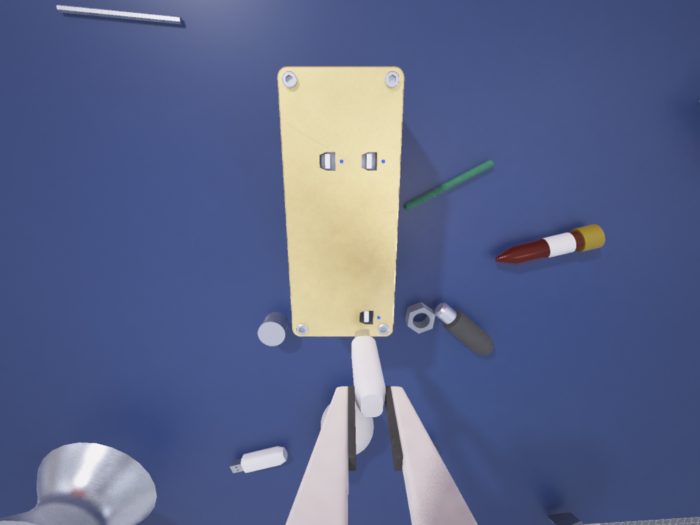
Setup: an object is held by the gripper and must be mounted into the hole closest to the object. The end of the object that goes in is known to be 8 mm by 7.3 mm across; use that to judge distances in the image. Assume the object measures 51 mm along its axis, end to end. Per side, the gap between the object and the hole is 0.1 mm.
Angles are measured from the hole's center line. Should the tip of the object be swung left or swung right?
It should be swung right.

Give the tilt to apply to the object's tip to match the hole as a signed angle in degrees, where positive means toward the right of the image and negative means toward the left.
+2°

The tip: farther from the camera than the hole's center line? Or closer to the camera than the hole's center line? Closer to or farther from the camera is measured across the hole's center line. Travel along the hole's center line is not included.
Farther

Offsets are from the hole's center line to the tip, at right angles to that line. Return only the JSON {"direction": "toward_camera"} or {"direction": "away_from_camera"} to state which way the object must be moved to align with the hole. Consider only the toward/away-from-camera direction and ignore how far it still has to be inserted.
{"direction": "toward_camera"}

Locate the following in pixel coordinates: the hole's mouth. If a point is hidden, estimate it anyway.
(366, 317)

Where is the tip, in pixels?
(361, 335)

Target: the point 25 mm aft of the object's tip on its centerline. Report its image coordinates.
(365, 364)

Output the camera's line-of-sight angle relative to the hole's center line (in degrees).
27

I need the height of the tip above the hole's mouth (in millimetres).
8.7

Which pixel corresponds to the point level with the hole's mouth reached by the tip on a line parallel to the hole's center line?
(361, 327)

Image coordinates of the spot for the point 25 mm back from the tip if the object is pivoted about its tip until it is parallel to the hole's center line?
(363, 364)
